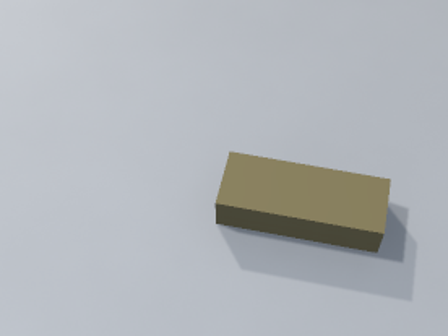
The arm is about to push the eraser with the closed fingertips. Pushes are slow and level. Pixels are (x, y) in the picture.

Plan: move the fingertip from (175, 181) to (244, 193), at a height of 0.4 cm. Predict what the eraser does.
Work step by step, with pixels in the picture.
In the picture, it goes mostly right.
The center of mass is at (302, 201).
The push's line passes through the center of mass.
Pushing right, through the center of mass, slides it with almost no turn.
Answer: It slides along with almost no turn.
